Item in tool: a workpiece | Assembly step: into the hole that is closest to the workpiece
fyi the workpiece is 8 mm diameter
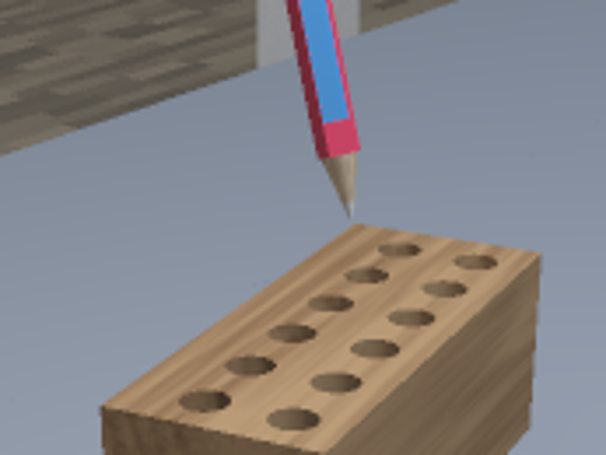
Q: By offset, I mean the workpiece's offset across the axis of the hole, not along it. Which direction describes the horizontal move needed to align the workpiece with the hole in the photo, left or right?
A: Left
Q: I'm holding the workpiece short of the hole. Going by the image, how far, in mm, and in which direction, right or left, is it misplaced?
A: 2 mm, right
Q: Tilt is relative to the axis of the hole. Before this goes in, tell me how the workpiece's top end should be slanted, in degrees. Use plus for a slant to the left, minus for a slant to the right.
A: -12.2°
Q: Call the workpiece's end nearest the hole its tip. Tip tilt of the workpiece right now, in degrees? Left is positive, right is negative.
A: -12.2°
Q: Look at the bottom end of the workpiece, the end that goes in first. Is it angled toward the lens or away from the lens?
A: toward
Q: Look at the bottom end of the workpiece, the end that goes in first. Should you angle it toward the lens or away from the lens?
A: away
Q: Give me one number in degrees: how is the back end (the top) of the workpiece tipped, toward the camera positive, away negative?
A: -14.2°
